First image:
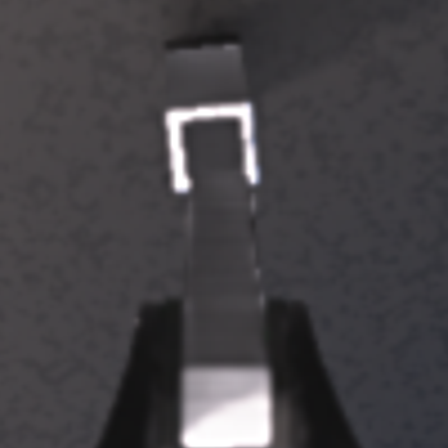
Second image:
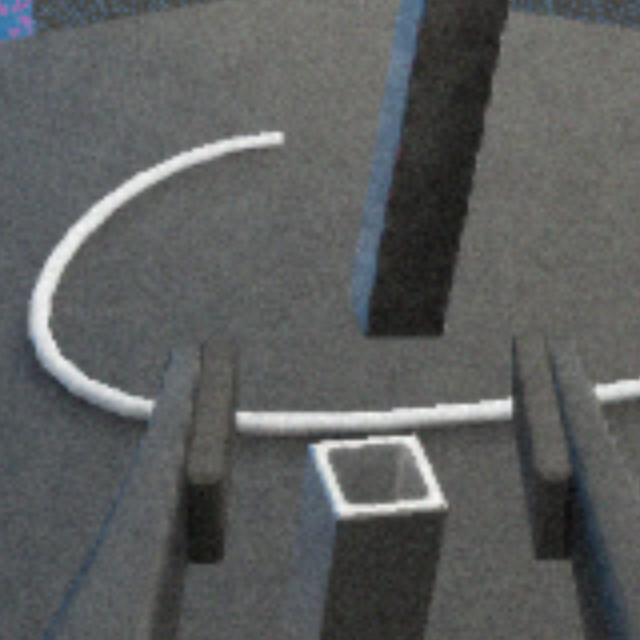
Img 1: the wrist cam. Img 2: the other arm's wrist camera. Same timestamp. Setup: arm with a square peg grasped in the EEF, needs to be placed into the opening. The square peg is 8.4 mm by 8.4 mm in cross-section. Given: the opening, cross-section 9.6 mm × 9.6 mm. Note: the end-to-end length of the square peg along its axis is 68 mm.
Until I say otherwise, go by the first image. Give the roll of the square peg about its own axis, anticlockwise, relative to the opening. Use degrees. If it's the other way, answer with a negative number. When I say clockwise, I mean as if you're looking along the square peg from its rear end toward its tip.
-5
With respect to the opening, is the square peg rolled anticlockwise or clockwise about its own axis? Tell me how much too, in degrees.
Clockwise, 5°
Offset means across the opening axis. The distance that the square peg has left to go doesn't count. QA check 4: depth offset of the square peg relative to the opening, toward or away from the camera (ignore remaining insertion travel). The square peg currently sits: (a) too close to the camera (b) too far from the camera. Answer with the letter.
b
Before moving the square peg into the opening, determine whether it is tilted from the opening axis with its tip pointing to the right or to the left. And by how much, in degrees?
Right, 1°
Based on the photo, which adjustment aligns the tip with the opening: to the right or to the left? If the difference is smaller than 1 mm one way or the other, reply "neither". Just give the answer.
neither
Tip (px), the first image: [219, 201]
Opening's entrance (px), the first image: [213, 147]
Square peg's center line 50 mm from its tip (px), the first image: [223, 340]
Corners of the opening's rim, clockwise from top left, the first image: [177, 118], [242, 112], [248, 175], [183, 182]
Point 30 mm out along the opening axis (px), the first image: [220, 210]
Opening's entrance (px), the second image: [377, 473]
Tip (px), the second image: [396, 312]
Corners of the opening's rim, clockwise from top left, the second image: [323, 448], [408, 440], [433, 499], [346, 507]
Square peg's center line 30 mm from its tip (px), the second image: [443, 60]
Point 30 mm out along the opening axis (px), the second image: [414, 244]
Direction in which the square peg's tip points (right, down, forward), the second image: [-0.14, 0.78, 0.61]
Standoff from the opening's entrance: 20 mm
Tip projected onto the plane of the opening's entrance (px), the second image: [372, 462]
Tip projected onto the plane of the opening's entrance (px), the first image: [214, 160]
